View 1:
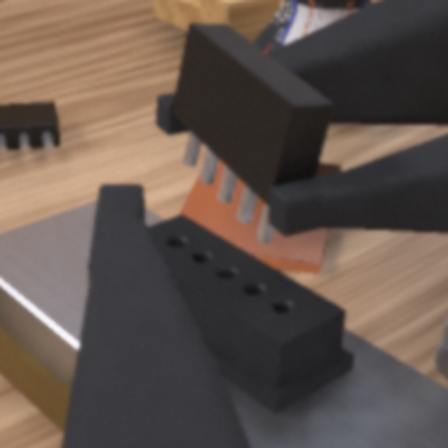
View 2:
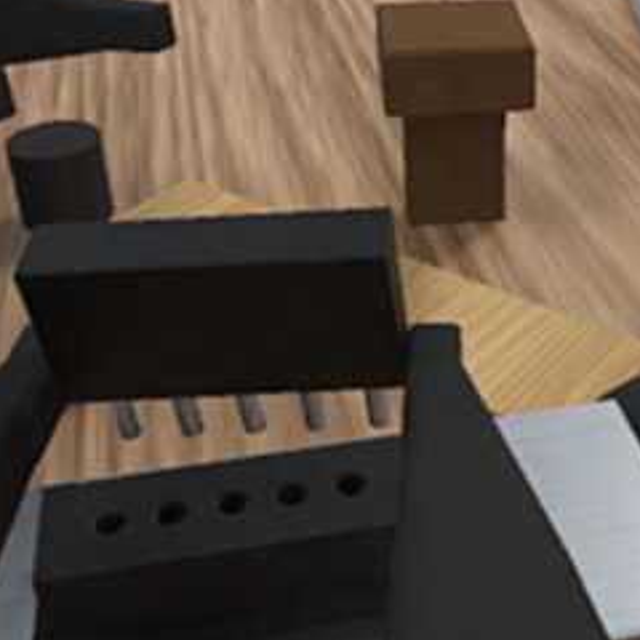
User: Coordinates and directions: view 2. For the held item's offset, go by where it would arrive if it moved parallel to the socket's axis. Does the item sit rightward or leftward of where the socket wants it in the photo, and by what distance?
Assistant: Rightward, 4 mm
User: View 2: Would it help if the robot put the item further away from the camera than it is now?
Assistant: Yes
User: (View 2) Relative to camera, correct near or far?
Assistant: Far
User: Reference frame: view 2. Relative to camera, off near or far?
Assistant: Near
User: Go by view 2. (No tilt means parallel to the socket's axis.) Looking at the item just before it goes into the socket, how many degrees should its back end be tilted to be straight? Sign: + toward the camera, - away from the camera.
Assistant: -7°
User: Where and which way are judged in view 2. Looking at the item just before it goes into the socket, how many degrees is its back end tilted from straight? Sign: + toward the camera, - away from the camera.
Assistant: +7°
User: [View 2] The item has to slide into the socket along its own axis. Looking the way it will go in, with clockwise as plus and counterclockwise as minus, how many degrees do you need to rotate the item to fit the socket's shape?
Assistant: -13°
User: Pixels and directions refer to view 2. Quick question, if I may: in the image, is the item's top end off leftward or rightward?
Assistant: It is off 6° leftward.
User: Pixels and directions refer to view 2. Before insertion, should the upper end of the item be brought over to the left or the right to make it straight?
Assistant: right
